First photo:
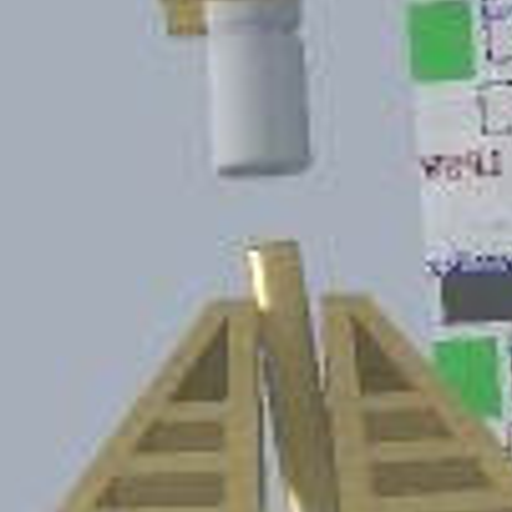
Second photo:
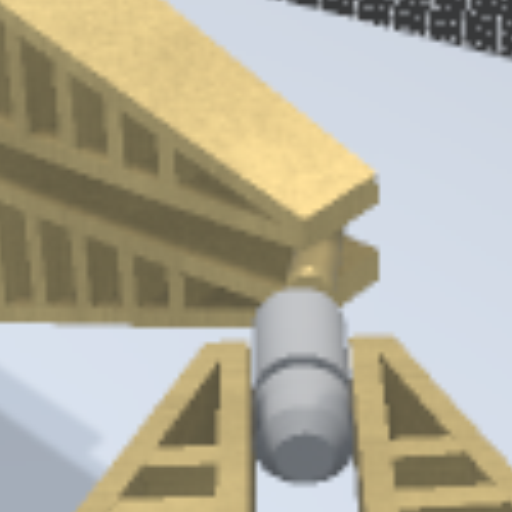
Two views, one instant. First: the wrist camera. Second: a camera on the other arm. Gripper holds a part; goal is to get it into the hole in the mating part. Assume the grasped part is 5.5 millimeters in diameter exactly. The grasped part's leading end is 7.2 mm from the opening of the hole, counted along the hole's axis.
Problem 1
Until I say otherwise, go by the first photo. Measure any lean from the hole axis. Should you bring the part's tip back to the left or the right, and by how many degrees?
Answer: The right, 5°
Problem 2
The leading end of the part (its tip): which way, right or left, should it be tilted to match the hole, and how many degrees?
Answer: Right, 5°
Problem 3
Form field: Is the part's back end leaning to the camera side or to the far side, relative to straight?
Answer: The back end leans 7° to the far side.
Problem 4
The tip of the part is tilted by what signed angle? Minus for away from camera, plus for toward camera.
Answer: +7°
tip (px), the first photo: (271, 242)
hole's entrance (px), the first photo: (262, 170)
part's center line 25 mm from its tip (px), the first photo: (310, 485)
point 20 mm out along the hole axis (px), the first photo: (274, 367)
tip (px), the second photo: (308, 291)
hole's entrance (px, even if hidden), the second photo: (299, 324)
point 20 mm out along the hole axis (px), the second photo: (295, 231)
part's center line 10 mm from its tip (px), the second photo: (317, 253)
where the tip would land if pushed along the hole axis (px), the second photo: (310, 326)
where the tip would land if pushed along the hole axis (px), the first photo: (266, 172)
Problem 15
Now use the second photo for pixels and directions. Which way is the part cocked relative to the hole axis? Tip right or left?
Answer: left
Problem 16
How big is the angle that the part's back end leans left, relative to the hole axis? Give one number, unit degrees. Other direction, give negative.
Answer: -7
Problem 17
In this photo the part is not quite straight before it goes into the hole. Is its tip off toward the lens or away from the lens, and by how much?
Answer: Toward the lens, 5°
